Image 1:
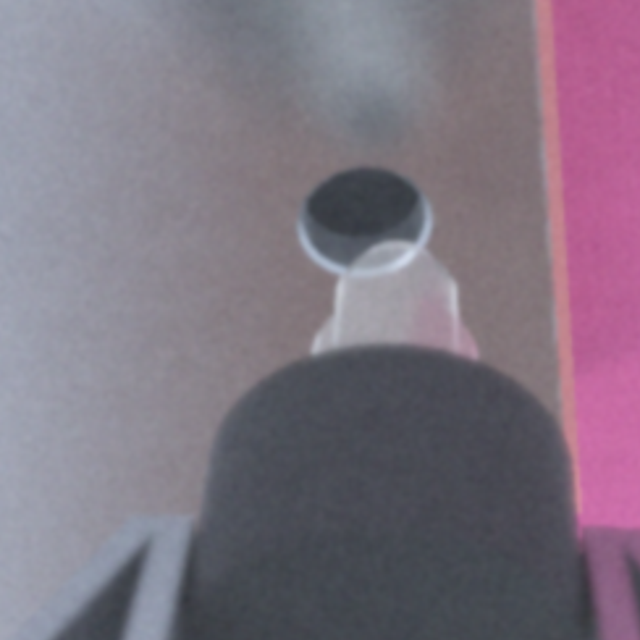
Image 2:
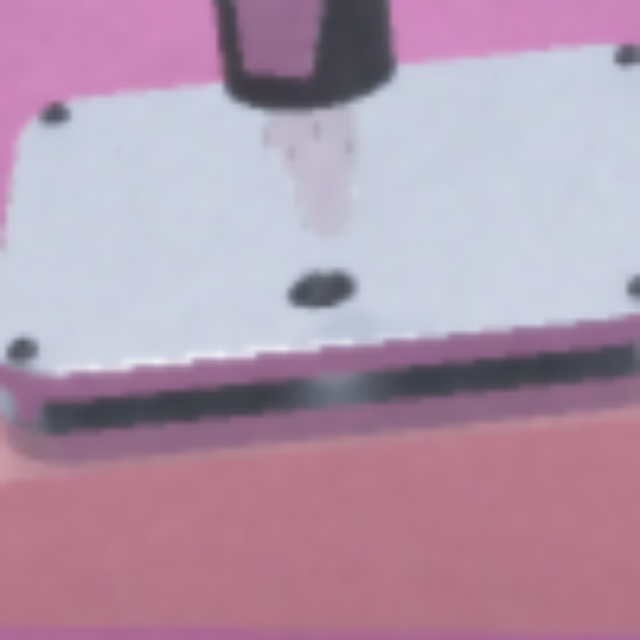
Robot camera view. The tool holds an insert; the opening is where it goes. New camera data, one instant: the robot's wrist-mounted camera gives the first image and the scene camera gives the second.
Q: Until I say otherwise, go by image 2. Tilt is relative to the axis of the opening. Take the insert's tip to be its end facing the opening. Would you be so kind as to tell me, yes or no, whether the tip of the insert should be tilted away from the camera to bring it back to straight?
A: Yes
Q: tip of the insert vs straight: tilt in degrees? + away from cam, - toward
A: -5°
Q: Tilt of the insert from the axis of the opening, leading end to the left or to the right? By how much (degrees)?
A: left, 1°
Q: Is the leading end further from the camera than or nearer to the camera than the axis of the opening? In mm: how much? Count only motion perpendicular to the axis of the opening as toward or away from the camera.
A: nearer, 2 mm
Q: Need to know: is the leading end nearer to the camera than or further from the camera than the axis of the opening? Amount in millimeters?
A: nearer, 2 mm
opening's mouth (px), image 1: [364, 222]
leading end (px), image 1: [397, 273]
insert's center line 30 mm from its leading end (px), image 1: [387, 570]
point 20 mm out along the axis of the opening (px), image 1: [383, 387]
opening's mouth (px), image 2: [322, 288]
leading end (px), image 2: [330, 228]
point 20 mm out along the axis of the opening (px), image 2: [303, 162]
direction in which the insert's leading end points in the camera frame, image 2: [0.10, 0.91, 0.39]
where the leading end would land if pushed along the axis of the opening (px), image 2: [339, 294]
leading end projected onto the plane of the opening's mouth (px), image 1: [387, 192]
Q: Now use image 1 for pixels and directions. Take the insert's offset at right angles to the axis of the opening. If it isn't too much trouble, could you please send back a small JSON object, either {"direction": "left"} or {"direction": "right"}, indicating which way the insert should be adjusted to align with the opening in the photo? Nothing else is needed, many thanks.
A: {"direction": "left"}
